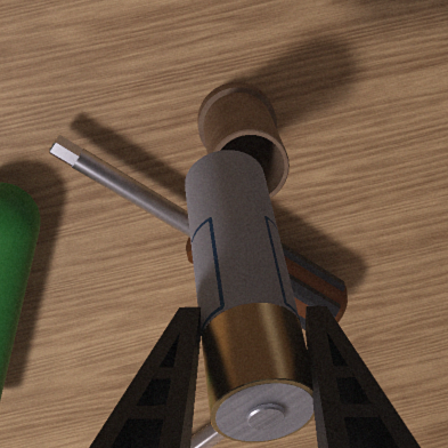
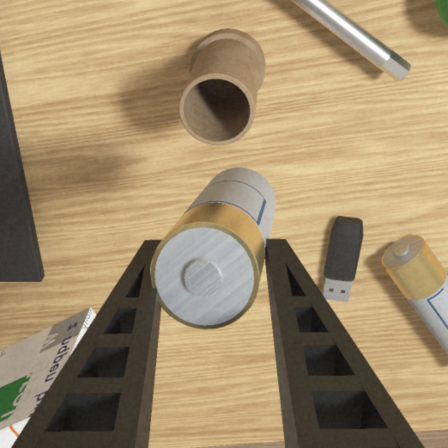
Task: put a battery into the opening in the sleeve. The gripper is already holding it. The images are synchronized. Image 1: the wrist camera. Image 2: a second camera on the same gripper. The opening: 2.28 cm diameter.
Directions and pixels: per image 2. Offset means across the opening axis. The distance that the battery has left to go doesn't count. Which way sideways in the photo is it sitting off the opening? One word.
right
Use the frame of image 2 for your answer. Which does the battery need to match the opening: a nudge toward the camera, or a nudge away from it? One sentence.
It needs a nudge toward the camera.
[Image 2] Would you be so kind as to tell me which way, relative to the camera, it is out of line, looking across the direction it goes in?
Away from the camera
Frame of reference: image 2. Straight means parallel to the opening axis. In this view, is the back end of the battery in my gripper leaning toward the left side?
Yes
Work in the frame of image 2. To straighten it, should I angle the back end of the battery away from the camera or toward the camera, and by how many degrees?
Away from the camera, 16 degrees
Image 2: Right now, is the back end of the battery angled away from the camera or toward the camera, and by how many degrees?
Toward the camera, 16 degrees
